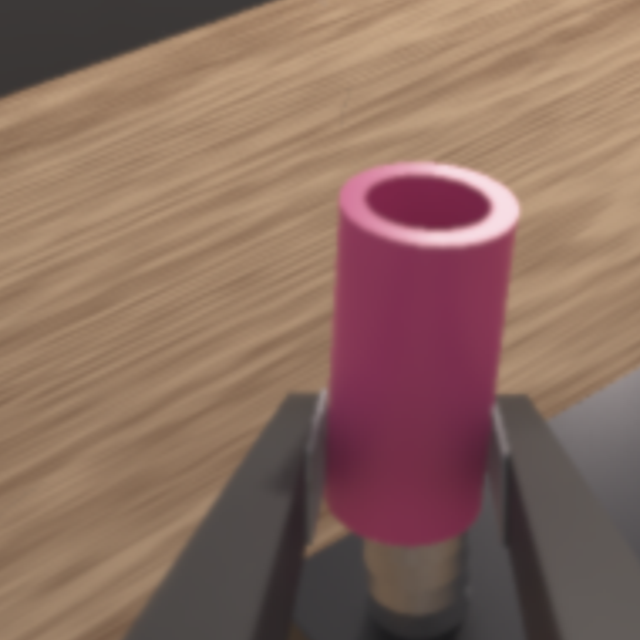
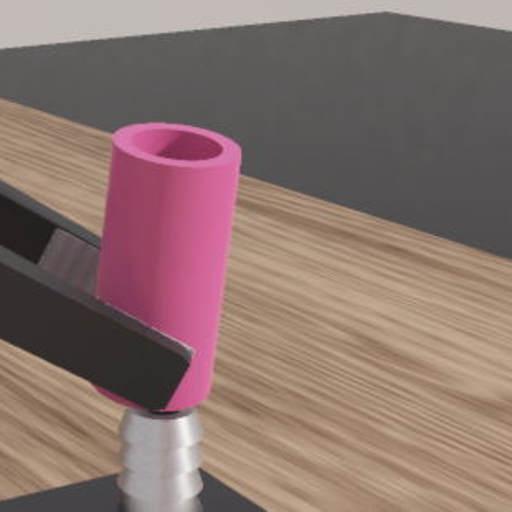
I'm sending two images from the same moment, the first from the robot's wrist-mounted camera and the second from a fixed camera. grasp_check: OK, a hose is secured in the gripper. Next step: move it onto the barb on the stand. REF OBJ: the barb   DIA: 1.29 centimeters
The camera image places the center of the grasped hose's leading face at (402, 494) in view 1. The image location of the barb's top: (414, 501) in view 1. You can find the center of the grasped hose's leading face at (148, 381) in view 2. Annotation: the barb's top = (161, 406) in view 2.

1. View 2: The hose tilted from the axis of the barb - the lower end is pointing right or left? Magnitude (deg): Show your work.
Lower end at (148, 381)
30 mm back along its center line: (170, 195)
If it were straight, that would be at (150, 187)
The difference has a component of 19.9 px right
At about 6.91 px/mm, that's 19.9 / 6.91 = 2.9 mm
Its top leans asin(2.9 / 30) = 6° that way, so its lower end points left
So: Left, 6°

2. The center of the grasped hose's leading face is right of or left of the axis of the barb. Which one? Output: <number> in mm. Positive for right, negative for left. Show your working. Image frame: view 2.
Lower end at (148, 381), barb at (161, 406)
Gap along the axis ≈ 3.3 mm
Pushed straight on, it lands at (148, 402)
Its miss has a component of 13.2 px left
Scale that way ≈ 6.72 px/mm
Offset = 13.2 / 6.72 = 2.0 mm
So: -2.0

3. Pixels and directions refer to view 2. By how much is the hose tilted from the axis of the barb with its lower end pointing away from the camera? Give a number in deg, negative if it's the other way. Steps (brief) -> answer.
If it were straight, the hose would be seen about 69° from end-on
It's seen about 62° from end-on
Its top leans 69 - 62 = 7° towards the camera, so its lower end points away from the camera
So: +7

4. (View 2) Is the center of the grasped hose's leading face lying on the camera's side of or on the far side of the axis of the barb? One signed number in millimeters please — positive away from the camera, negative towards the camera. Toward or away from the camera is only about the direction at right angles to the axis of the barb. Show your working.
View 2: lower end at (148, 381), barb at (161, 406)
View 1: lower end at (402, 494), barb at (414, 501)
Let g be the gap along the axis, d the offset away from view 2's camera, and s the offset to the right in view 2
s ≈ -2.0 mm
In view 2 it looks 3.6 mm out along the axis: 0.93 g + 0.38 d = 3.6
In view 1 it looks -1.3 mm across the axis (right is positive): -1.0 d - 0.03 s = -1.3
Solving: g = 3.3 mm, d = 1.4 mm
So: +1.4

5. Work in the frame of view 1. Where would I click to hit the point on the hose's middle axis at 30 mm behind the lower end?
(422, 267)

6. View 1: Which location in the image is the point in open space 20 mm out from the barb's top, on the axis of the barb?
(408, 370)

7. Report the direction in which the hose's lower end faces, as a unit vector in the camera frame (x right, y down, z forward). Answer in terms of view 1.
[-0.06, 0.89, 0.45]

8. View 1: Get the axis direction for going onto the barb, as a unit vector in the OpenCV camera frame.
[0.05, 0.84, 0.54]

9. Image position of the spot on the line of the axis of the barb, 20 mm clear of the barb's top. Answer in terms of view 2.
(162, 277)

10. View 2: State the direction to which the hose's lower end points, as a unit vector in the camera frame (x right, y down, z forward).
[-0.08, 0.96, 0.29]

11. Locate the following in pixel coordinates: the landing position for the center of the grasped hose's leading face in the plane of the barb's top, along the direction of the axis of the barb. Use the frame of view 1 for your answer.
(403, 514)
